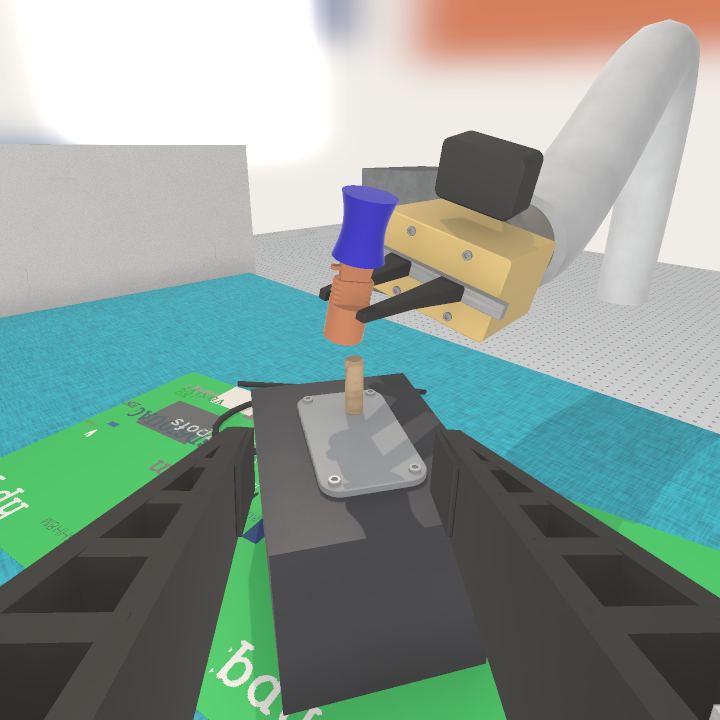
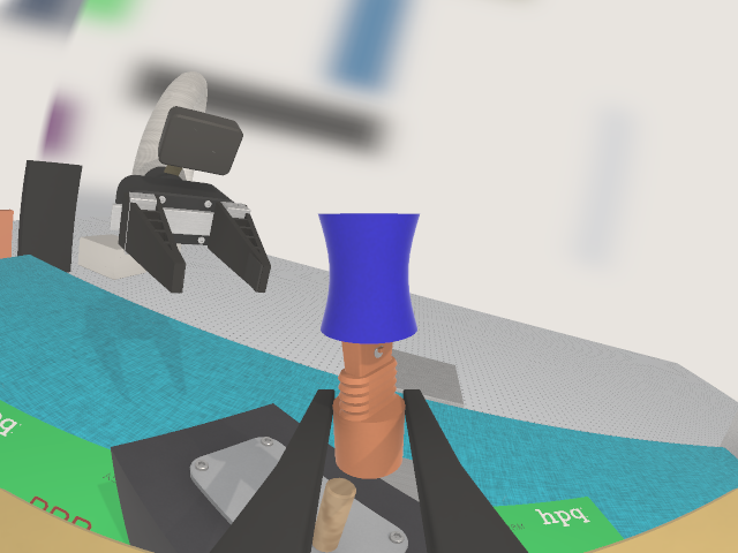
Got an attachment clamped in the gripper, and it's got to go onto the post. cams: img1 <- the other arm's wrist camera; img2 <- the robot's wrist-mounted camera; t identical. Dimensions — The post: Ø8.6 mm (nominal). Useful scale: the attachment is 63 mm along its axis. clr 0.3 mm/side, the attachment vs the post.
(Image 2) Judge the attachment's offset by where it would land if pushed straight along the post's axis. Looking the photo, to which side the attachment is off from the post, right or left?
Right
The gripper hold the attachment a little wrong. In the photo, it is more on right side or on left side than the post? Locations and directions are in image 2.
Right side
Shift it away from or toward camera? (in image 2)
Toward
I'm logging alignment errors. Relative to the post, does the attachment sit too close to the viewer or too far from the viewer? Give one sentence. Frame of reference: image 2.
It sits too far from the viewer.
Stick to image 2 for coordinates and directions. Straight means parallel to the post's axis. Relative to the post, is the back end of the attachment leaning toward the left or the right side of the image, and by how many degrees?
Toward the left side, 13.7 degrees
